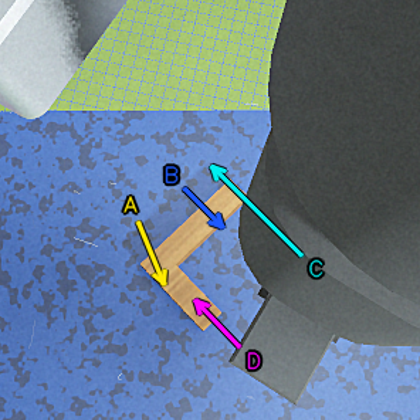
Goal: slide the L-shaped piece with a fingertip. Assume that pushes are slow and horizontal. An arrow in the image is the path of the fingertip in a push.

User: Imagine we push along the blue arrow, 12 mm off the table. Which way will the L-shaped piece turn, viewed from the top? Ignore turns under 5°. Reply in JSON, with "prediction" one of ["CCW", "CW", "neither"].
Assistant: {"prediction": "CW"}
